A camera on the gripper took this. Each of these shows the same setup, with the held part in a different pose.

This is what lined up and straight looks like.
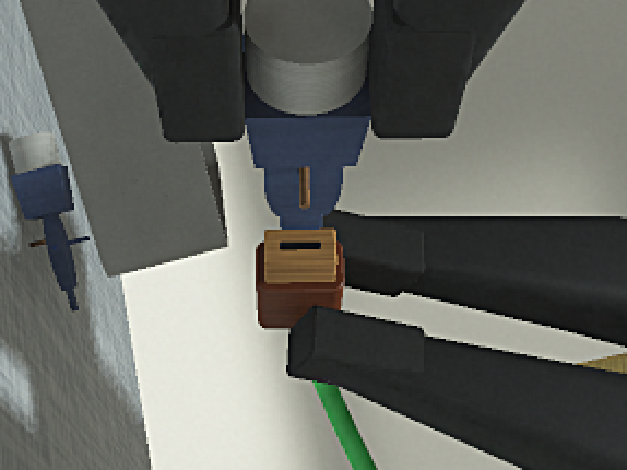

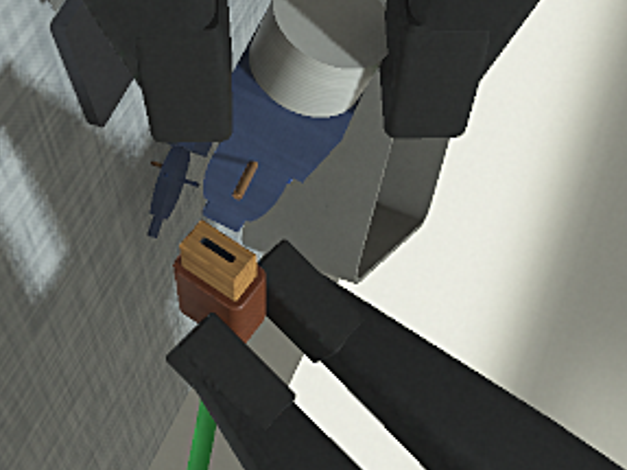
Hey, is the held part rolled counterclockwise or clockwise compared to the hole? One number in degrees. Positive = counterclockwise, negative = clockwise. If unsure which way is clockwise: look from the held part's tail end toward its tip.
13
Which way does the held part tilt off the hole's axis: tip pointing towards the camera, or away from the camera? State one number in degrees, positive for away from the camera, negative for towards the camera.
3
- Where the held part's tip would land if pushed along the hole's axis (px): (222,257)
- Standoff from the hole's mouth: 12 mm

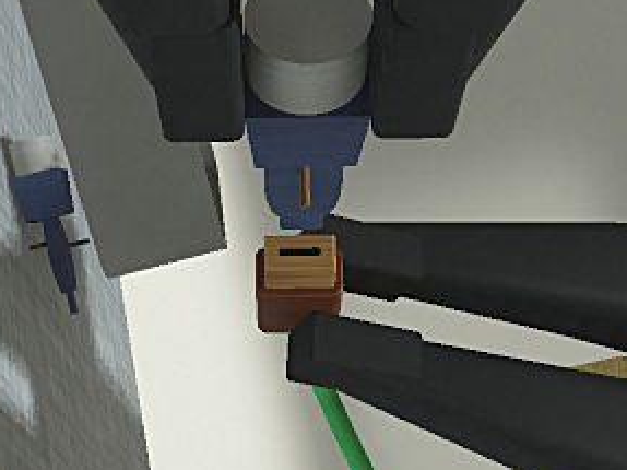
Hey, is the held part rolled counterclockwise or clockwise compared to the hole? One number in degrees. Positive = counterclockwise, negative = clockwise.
0
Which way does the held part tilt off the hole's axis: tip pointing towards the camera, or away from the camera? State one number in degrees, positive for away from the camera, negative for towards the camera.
0
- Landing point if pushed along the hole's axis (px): (299,251)
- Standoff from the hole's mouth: 9 mm

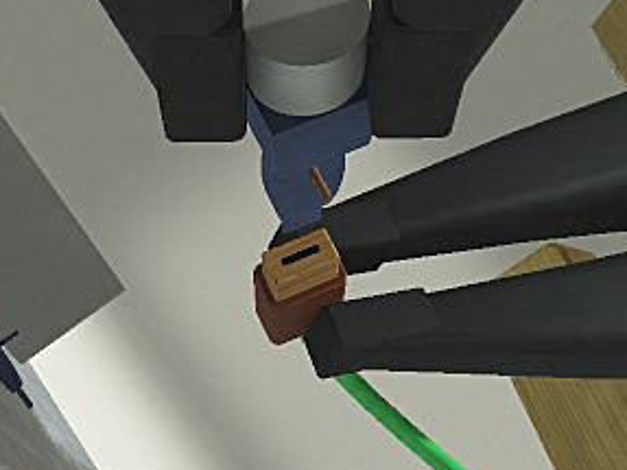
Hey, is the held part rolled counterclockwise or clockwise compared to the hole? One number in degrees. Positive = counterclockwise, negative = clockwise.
0
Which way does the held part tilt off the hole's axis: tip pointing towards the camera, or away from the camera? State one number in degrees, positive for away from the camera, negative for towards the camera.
0
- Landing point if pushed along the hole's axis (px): (300,255)
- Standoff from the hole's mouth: 11 mm

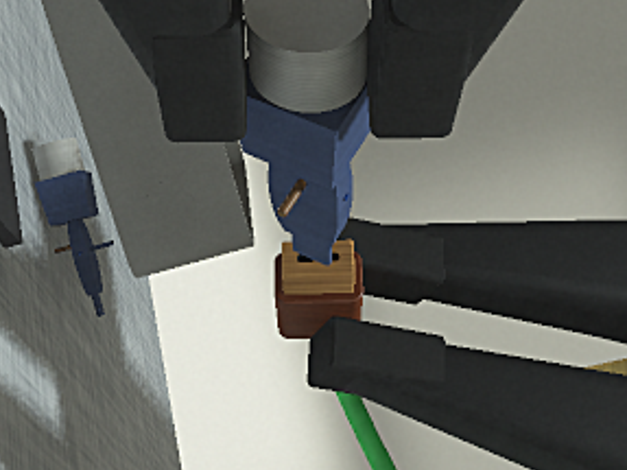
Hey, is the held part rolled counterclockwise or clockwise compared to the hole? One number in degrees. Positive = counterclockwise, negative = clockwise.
-30
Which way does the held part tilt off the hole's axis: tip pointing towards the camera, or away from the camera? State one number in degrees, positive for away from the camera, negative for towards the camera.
-8
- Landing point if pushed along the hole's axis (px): (312,276)
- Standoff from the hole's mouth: 7 mm

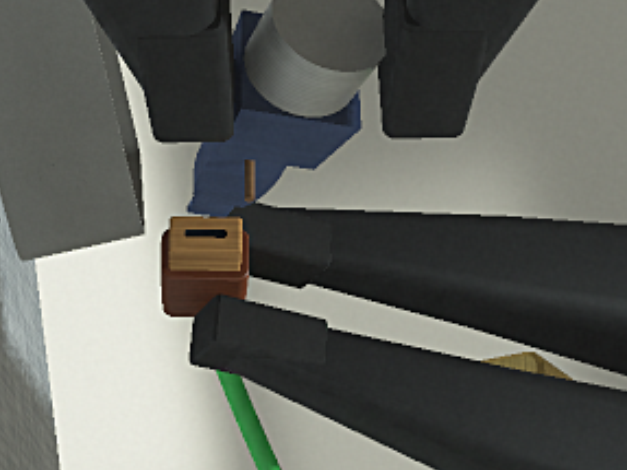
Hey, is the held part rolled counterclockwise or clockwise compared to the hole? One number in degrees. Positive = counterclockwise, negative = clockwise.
0
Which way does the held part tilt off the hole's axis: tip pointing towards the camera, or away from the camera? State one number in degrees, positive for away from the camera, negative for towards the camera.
1
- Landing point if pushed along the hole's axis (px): (205,233)
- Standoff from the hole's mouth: 7 mm

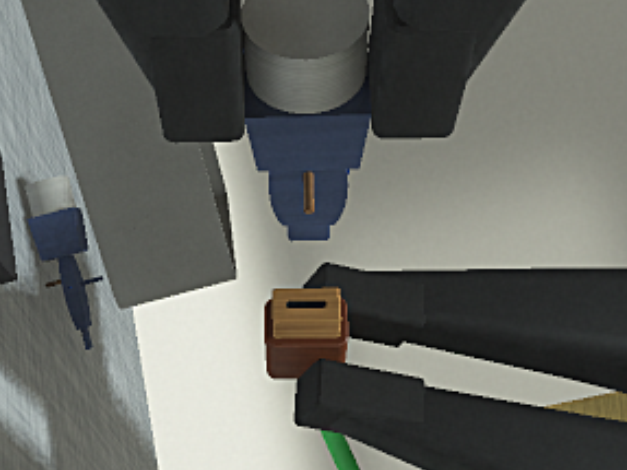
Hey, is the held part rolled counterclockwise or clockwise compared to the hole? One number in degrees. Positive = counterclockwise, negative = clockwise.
0
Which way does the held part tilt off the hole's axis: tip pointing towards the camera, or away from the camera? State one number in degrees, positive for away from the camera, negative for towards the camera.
-2
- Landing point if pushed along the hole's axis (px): (307,291)
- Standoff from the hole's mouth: 20 mm
